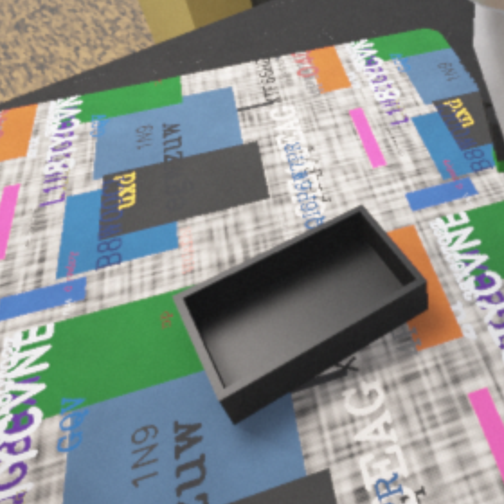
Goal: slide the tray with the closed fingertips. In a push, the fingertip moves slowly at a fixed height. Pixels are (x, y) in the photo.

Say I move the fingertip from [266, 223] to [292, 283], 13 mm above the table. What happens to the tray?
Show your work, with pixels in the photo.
In the photo, it goes mostly down.
The center of mass is at [306, 307]. Projected to the push's height, it's at [305, 303].
The push's line passes through the center of mass.
Pushing down, through the center of mass, slides it with almost no turn.
Answer: It slides along with almost no turn.
